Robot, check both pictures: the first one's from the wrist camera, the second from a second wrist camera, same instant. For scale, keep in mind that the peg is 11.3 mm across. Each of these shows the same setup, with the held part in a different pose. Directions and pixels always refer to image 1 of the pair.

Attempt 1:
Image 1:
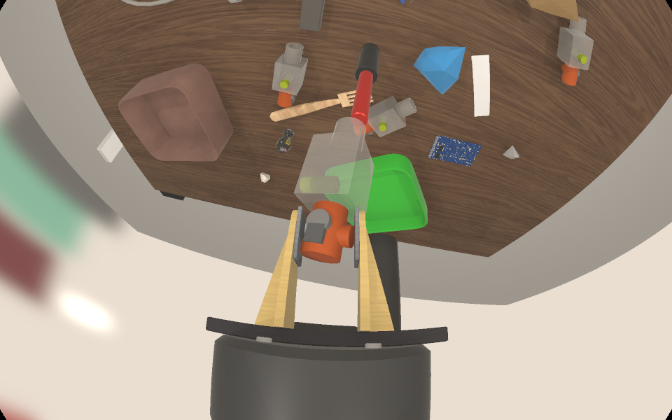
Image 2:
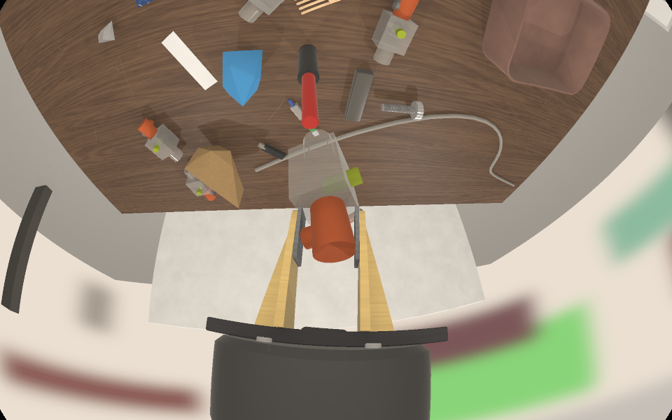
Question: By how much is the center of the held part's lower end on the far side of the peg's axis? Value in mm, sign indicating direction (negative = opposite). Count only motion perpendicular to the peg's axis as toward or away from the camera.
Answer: -3.6
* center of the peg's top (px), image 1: (359, 120)
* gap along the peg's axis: 13.2 mm

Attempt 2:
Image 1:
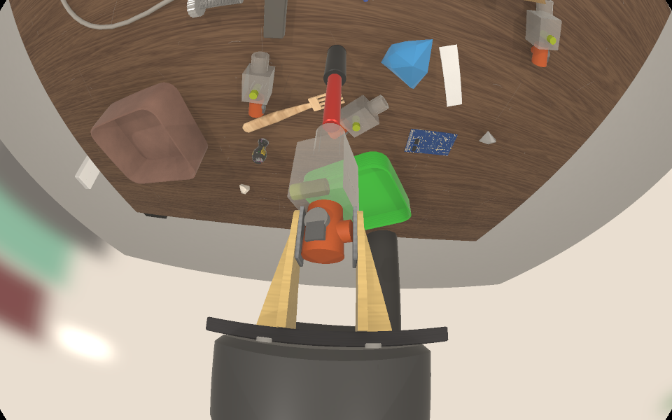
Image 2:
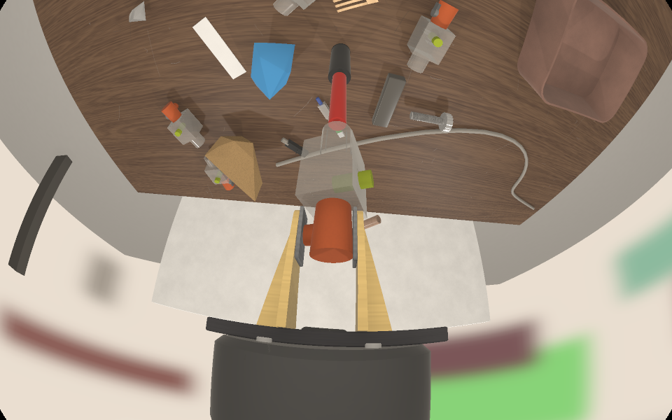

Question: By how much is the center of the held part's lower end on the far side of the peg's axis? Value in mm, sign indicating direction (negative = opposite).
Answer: 0.0
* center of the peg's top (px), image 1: (331, 126)
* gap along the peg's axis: 7.0 mm

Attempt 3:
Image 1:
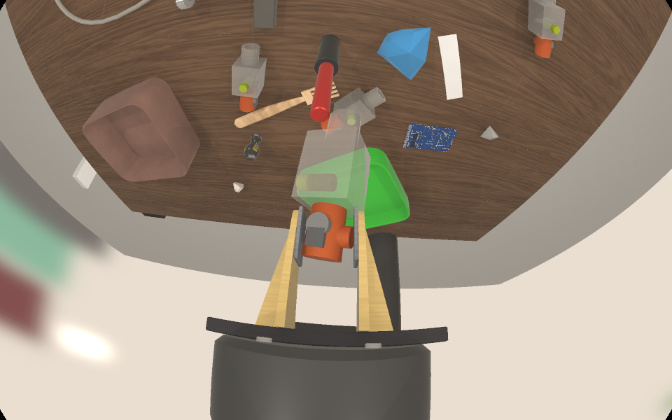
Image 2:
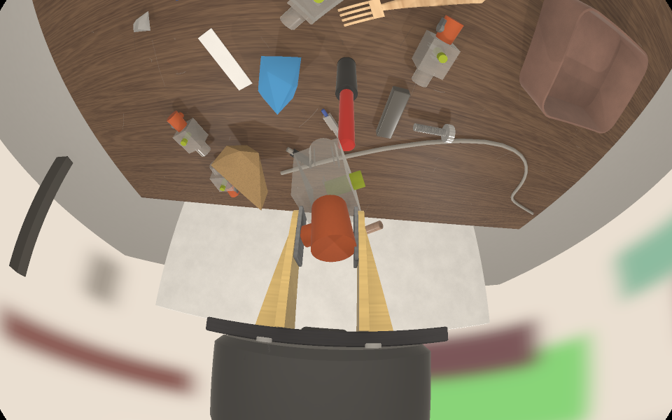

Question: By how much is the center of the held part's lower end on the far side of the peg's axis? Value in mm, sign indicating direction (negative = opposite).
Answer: -1.6
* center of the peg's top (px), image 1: (319, 115)
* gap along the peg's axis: 3.5 mm

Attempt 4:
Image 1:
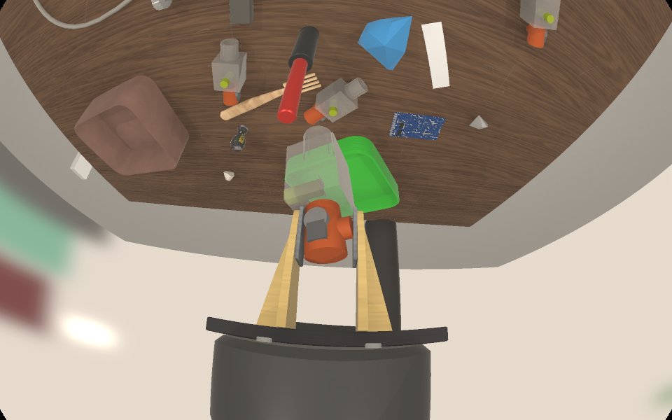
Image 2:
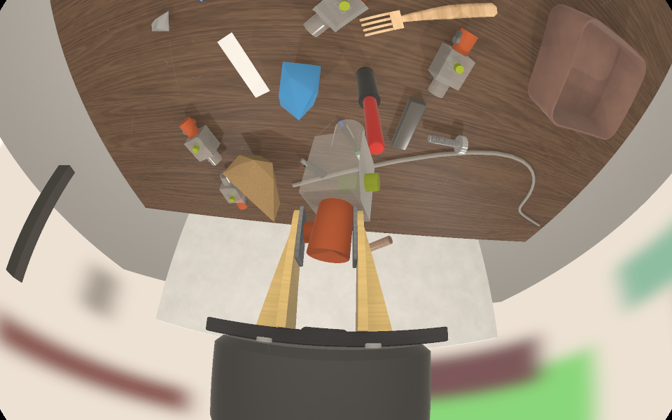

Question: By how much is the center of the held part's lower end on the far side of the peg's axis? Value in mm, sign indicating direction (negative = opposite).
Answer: +10.7
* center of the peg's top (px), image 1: (286, 117)
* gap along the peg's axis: 1.8 mm

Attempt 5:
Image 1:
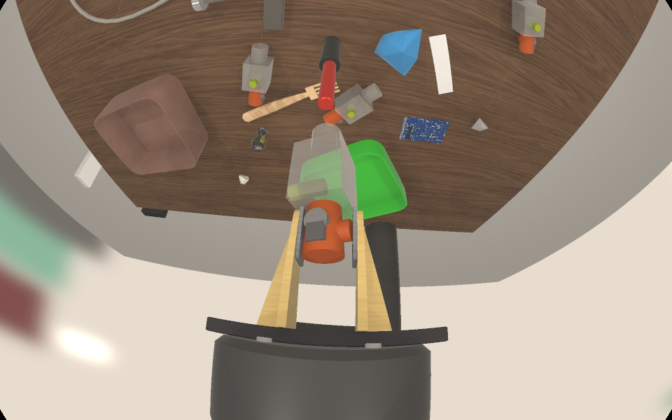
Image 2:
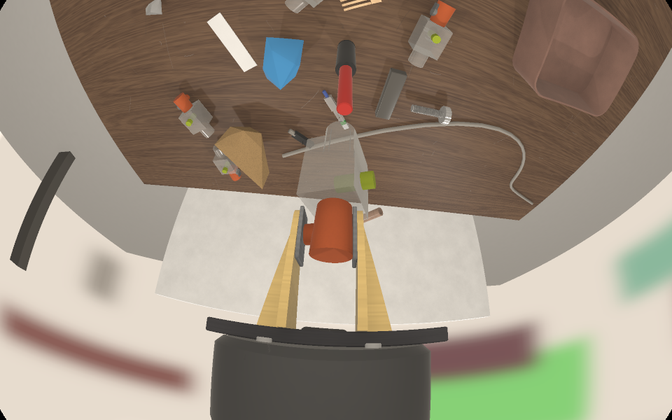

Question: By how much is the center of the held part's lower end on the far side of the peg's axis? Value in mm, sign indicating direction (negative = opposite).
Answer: +2.7
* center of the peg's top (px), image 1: (325, 104)
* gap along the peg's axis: 27.8 mm
